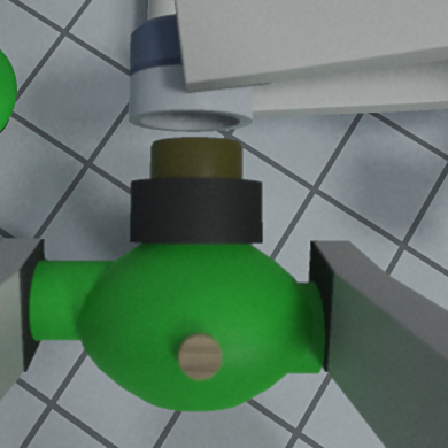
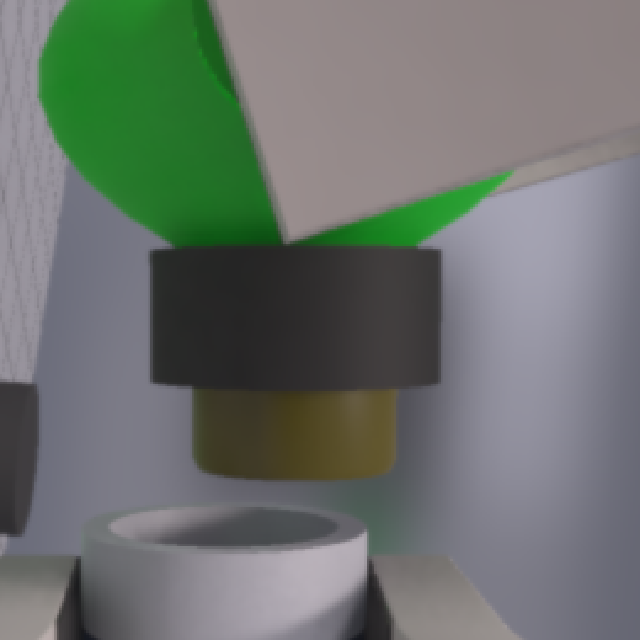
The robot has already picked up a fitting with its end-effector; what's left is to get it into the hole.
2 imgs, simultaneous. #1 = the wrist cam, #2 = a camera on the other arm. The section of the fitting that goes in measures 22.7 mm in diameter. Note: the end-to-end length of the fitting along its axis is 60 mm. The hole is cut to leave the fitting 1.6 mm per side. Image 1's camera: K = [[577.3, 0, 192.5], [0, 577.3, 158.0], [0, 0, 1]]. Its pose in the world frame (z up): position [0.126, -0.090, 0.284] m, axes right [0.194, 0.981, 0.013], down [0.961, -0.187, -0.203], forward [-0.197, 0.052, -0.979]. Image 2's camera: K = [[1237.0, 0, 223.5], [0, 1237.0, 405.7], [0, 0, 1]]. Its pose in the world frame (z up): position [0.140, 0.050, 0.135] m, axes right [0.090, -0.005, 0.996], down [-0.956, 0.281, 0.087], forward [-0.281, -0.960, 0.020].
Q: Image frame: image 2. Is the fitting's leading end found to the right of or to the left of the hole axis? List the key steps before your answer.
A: Tip at (293, 467), hole at (224, 525)
Gap along the axis ≈ 6.8 mm
Pushed straight in, it lands at (293, 527)
Its miss has a component of 69.4 px to the right
Scale that way ≈ 8.86 px/mm
Offset = 69.4 / 8.86 = 7.8 mm
So: Right
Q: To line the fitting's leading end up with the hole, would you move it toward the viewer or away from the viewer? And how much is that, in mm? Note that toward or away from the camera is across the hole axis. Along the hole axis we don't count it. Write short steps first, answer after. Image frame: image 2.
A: Image 2: tip at (293, 467), hole at (224, 525)
Image 1: tip at (196, 143), hole at (190, 121)
Let g be the gap along the axis, d the offset away from image 2's camera, and s the offset to the right in image 2
s ≈ 7.8 mm
In image 2 it looks 6.4 mm out along the axis: 0.98 g + 0.18 d - 0.01 s = 6.4
In image 1 it looks 1.5 mm across the axis (right is positive): -1.0 d + 0.05 s = 1.5
Solving: g = 6.8 mm, d = -1.1 mm
So: Away, 1.1 mm
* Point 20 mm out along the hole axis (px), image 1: (189, 198)
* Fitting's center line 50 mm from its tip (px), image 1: (195, 353)
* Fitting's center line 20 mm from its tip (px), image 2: (294, 288)
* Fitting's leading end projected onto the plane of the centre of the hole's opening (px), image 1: (196, 116)
